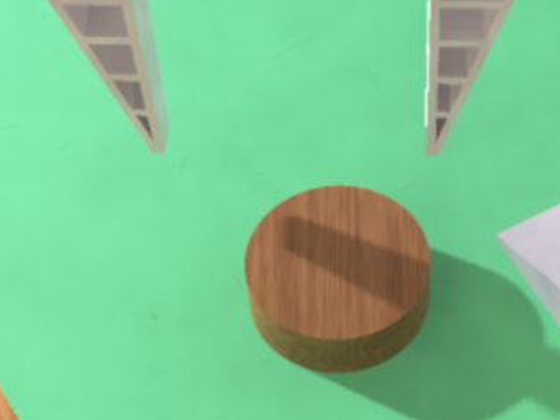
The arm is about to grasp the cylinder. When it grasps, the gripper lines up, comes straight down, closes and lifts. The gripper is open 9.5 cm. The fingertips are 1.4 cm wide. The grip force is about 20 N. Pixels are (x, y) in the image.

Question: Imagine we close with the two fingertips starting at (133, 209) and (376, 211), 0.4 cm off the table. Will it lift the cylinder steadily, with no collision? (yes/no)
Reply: no
